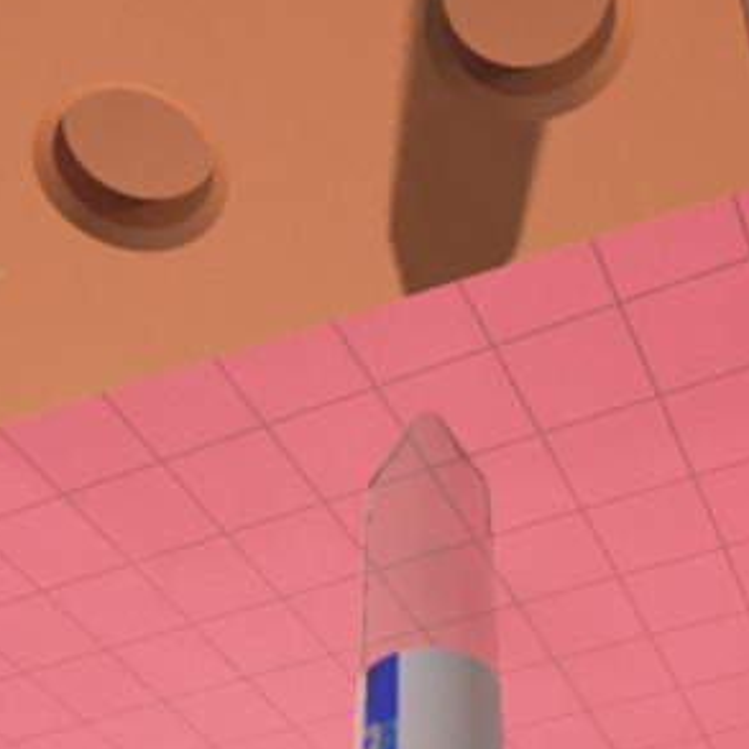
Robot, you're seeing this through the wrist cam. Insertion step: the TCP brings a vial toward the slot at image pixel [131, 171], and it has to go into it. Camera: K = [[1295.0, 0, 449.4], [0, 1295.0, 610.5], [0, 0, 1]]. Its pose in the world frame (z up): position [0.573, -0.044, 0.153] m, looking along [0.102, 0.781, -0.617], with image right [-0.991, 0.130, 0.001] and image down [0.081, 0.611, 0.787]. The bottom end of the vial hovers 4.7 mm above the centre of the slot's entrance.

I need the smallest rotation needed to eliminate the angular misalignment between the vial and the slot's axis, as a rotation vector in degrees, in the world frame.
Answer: [-1, 1, 0]

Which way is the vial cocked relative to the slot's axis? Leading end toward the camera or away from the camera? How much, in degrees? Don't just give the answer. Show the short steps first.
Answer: Leading end at (427, 421)
30 mm back along its center line: (428, 648)
If it were straight, that would be at (424, 653)
The difference has a component of 4.9 px toward the camera
At about 6.73 px/mm, that's 4.9 / 6.73 = 0.7 mm
Its rear end leans asin(0.7 / 30) = 1° that way, so its leading end points away from the camera
Final answer: away, 1°

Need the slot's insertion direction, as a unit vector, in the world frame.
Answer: [0.00, 0.00, -1.00]

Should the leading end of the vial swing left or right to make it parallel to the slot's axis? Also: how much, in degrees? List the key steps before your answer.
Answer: Leading end at (427, 421)
30 mm back along its center line: (428, 648)
If it were straight, that would be at (424, 653)
The difference has a component of 2.7 px right
At about 10.99 px/mm, that's 2.7 / 10.99 = 0.2 mm
Its rear end leans asin(0.2 / 30) = 0° that way
Final answer: 0°

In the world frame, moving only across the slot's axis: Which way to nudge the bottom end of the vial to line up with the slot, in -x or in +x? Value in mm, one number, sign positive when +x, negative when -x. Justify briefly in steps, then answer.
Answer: Move right ≈ -31.1 mm, along [-0.95, 0.31, 0.00]
Move away from the camera ≈ -21.1 mm, along [0.31, 0.95, 0.00]
x: -31.1 × -0.95 + -21.1 × 0.31 = 23.0 mm
Final answer: 23.0

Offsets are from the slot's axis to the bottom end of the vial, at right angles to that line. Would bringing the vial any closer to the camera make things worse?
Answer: No

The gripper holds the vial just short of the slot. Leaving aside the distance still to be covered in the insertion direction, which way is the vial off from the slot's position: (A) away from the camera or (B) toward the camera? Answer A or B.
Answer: A

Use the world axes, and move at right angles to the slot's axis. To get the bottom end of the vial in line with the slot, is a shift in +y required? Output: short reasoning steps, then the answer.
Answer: Move right ≈ -31.1 mm, along [-0.95, 0.31, 0.00]
Move away from the camera ≈ -21.1 mm, along [0.31, 0.95, 0.00]
y: -31.1 × 0.31 + -21.1 × 0.95 = -29.7 mm
Final answer: no

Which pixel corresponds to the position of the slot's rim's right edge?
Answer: (211, 185)

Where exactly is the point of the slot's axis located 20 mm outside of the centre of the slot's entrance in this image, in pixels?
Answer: (94, 314)

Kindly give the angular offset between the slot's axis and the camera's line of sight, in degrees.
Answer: 35°

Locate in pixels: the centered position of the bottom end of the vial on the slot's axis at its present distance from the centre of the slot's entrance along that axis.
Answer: (123, 202)

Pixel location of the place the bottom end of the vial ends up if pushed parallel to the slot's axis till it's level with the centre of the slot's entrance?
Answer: (428, 391)
